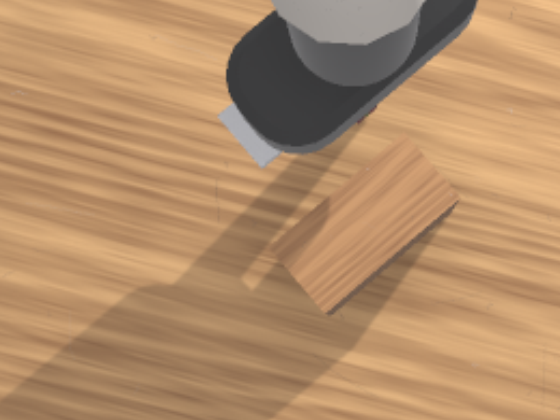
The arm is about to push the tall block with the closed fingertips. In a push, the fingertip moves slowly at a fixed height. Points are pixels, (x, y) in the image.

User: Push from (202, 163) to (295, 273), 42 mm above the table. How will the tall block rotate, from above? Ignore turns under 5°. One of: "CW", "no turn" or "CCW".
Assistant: CCW
